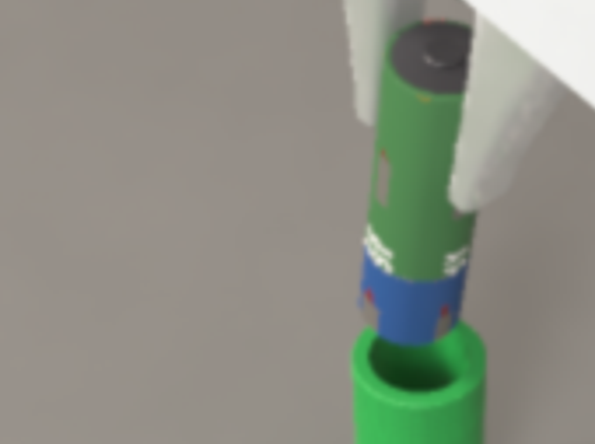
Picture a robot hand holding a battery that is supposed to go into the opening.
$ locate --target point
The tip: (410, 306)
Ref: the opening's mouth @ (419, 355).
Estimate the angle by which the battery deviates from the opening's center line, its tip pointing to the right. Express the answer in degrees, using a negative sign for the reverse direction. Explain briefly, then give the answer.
Tip at (410, 306)
50 mm back along its center line: (432, 135)
If it were straight, that would be at (408, 116)
The difference has a component of 24.2 px to the right
At about 5.37 px/mm, that's 24.2 / 5.37 = 4.5 mm
Its upper end leans asin(4.5 / 50) = 5° that way, so its tip points to the left
Answer: -5
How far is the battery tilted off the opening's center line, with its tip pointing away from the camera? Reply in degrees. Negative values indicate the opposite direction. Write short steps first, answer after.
Tip at (410, 306)
50 mm back along its center line: (432, 135)
If it were straight, that would be at (408, 116)
The difference has a component of 17.8 px nearer to the camera
At about 3.37 px/mm, that's 17.8 / 3.37 = 5.3 mm
Its upper end leans asin(5.3 / 50) = 6° that way, so its tip points further from the camera
Answer: +6
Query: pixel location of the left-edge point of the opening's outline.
(367, 355)
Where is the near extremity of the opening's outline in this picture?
(419, 393)
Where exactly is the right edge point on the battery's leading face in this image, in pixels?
(460, 308)
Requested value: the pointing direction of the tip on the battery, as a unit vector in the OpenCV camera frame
[-0.05, 0.68, 0.73]
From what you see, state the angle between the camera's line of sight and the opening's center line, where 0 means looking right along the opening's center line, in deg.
44°
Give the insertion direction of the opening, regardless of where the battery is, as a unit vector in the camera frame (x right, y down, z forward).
[0.04, 0.75, 0.66]
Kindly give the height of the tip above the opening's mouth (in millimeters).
12.6 mm
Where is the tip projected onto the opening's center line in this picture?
(419, 312)
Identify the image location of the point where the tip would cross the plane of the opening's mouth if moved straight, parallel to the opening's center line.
(410, 348)
